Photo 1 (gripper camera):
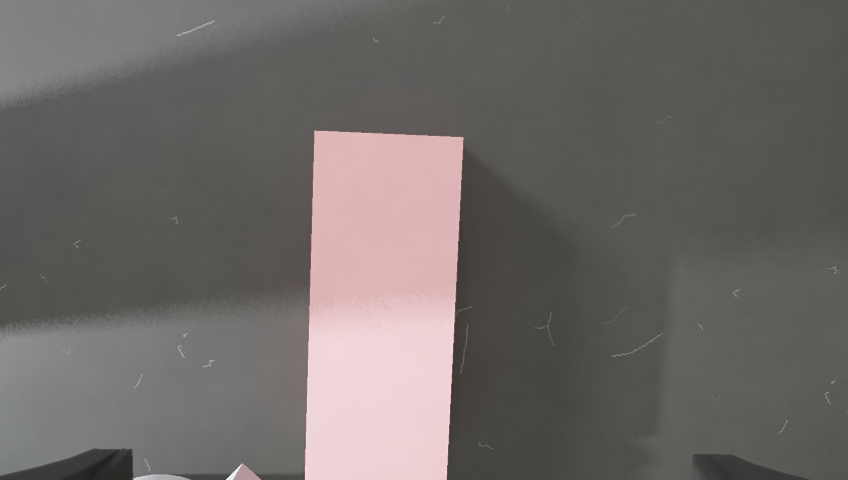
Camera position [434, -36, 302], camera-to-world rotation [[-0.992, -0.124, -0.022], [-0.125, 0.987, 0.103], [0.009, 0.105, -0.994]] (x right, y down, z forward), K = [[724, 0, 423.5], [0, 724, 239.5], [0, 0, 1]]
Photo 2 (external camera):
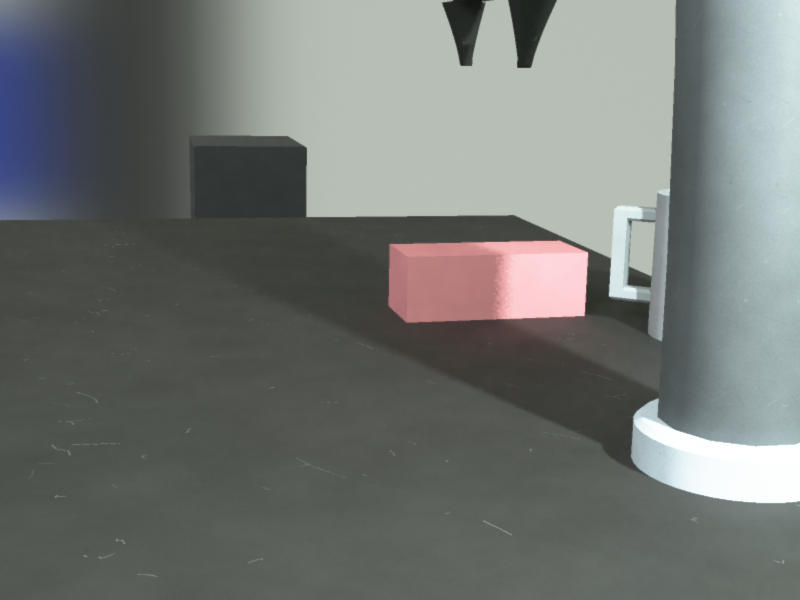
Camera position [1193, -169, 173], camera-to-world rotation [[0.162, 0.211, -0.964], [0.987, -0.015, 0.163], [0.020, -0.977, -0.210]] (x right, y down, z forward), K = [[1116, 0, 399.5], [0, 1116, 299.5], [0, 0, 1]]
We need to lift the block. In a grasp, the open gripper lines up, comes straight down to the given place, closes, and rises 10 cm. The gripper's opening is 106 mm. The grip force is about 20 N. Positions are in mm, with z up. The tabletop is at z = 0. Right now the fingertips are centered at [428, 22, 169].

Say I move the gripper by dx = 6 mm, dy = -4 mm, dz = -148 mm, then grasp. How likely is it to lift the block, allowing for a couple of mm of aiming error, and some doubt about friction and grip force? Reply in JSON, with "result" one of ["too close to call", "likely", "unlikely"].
{"result": "likely"}

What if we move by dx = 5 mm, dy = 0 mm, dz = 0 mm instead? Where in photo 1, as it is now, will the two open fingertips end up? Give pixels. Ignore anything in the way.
[106, 462] and [664, 467]

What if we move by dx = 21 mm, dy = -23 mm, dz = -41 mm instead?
[120, 294] and [559, 298]

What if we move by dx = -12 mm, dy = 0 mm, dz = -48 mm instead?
[255, 393] and [667, 397]

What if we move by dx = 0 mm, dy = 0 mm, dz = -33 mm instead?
[188, 407] and [638, 411]

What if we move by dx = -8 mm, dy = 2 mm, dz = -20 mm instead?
[205, 440] and [690, 445]
